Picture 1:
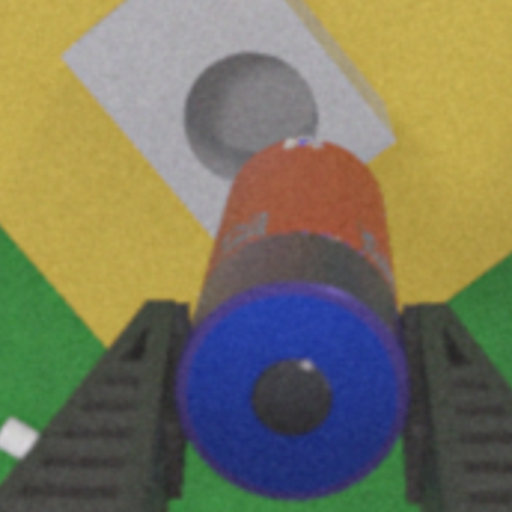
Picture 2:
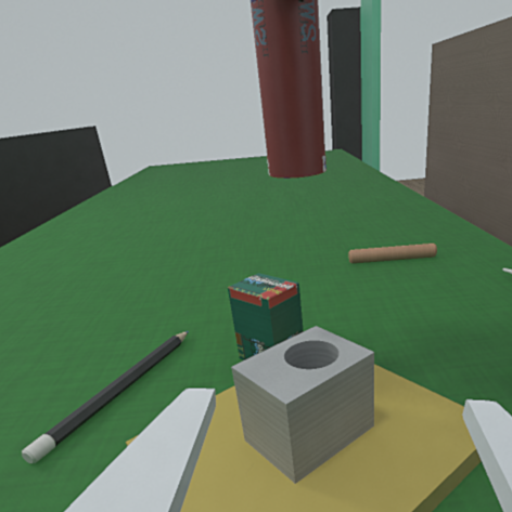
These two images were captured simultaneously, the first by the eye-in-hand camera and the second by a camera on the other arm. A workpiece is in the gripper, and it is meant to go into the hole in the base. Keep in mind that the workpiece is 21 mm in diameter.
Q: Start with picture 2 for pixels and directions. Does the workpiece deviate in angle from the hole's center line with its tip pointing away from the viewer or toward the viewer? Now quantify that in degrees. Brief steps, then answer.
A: If it were straight, the workpiece would be seen about 82° from end-on
It's seen about 81° from end-on
Its rear end leans 82 - 81 = 1° toward the viewer, so its tip points away from the viewer
Final answer: away, 1 degree
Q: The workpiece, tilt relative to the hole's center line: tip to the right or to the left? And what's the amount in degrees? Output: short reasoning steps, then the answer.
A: Tip at [297, 173]
50 mm back along its center line: [284, 5]
If it were straight, that would be at [284, 5]
The difference has a component of 0.0 px to the right
At about 3.22 px/mm, that's 0.0 / 3.22 = 0.0 mm
Its rear end leans asin(0.0 / 50) = 0° that way
Final answer: 0 degrees
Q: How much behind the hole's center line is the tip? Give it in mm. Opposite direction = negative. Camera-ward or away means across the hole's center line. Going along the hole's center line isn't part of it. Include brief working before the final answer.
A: Tip at [297, 173], hole at [311, 354]
Gap along the axis ≈ 71.7 mm
Pushed straight in, it lands at [310, 343]
Its miss has a component of 10.9 px away from the viewer
Scale that way ≈ 1.18 px/mm
Offset = 10.9 / 1.18 = 9.2 mm
Final answer: 9.2
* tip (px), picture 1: [305, 216]
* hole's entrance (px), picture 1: [250, 119]
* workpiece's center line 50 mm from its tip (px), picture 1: [296, 329]
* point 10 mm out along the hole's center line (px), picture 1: [248, 129]
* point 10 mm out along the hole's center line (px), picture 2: [309, 333]
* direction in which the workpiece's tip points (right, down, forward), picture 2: [0.07, 0.88, 0.48]
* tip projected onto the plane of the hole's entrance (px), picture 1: [303, 120]
